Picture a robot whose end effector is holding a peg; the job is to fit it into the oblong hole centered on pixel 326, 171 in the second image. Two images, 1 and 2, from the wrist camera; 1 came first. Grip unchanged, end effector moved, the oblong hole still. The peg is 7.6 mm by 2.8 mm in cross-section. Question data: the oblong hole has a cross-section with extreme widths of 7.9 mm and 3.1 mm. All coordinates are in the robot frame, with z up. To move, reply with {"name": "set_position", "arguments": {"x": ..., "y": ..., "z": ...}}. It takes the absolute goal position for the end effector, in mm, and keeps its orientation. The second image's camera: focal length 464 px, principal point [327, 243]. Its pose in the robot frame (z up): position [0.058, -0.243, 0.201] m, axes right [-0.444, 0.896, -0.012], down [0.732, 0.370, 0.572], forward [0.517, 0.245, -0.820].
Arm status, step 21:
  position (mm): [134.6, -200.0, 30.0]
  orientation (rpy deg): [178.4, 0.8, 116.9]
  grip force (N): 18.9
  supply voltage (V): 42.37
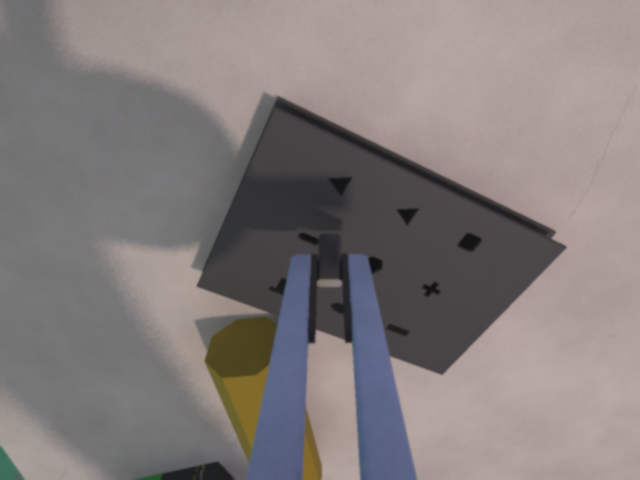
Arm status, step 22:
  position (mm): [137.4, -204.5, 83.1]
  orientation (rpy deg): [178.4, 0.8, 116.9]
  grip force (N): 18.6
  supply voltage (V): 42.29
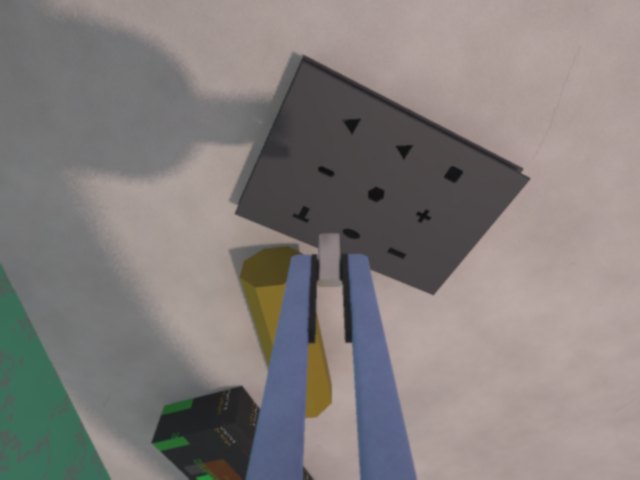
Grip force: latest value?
18.6 N

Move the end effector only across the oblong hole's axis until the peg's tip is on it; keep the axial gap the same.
{"name": "set_position", "arguments": {"x": 142.3, "y": -204.6, "z": 83.1}}

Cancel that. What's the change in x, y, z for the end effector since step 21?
[2.8, -4.5, 53.1]

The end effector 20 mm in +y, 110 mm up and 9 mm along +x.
{"name": "set_position", "arguments": {"x": 146.4, "y": -184.5, "z": 193.1}}
